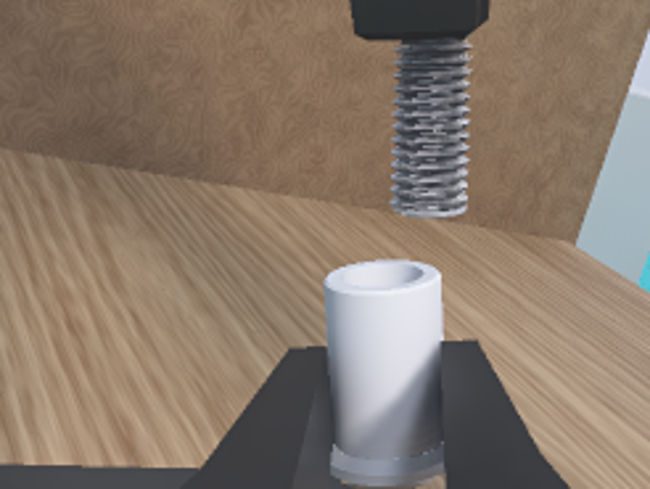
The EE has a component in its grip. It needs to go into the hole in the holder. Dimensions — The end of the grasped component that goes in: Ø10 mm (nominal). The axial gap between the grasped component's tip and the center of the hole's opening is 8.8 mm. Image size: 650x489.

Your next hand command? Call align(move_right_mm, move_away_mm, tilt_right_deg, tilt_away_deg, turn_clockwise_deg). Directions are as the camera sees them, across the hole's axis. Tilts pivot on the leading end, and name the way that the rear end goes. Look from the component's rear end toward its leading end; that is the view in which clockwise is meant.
align(-6.3, 2.5, -4, 1, 0)
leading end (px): (428, 209)
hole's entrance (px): (382, 274)
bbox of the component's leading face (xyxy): [390, 201, 466, 218]
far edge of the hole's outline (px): (382, 263)
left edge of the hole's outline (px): (340, 277)
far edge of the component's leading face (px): (427, 201)
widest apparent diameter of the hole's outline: 83 px
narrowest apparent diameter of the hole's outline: 23 px
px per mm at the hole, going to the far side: 2.1
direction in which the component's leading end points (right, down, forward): [-0.02, 0.99, 0.12]
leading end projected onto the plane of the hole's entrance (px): (431, 277)
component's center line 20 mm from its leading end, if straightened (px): (421, 51)
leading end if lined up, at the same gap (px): (378, 208)
